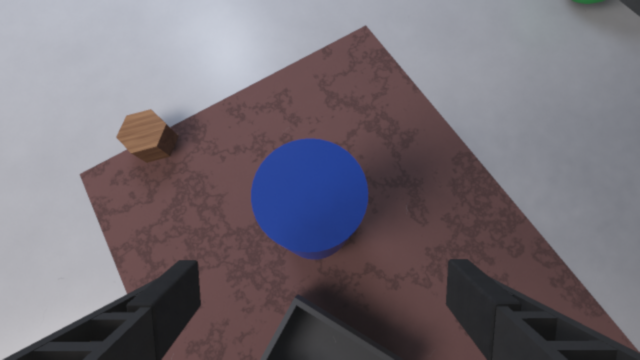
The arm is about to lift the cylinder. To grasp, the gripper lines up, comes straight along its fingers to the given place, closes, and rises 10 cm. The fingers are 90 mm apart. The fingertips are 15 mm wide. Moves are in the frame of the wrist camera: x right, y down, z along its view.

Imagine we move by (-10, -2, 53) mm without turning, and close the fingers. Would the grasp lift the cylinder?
No.
